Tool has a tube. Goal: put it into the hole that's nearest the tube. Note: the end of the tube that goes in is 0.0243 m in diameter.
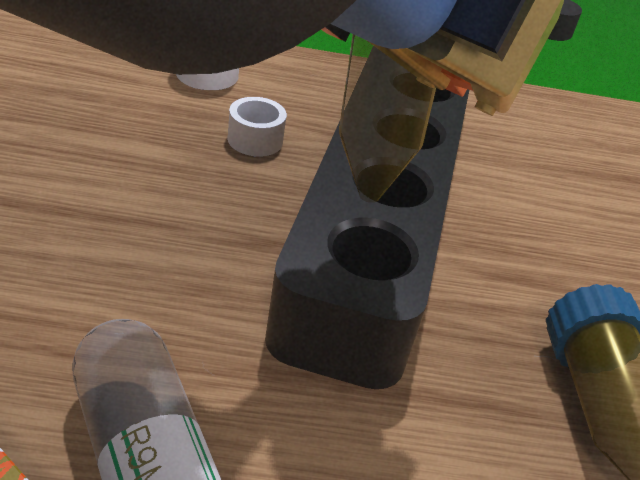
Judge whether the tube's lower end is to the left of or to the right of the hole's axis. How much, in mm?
left, 4.9 mm
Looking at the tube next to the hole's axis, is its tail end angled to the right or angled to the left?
left
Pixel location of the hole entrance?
[373, 247]
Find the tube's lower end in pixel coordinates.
[369, 196]
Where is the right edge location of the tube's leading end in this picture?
[379, 198]
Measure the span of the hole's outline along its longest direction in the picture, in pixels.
80 px
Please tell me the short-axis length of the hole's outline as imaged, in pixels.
52 px
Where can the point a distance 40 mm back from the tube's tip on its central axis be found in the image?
[391, 77]
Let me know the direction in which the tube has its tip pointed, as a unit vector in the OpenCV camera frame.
[-0.11, 0.76, 0.64]
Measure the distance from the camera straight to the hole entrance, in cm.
24.2 cm
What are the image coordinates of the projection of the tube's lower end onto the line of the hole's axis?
[385, 199]
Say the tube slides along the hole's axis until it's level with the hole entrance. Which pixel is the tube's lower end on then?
[357, 245]
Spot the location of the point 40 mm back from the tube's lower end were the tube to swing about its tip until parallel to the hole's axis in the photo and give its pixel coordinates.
[396, 80]
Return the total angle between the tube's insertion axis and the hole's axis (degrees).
2 degrees
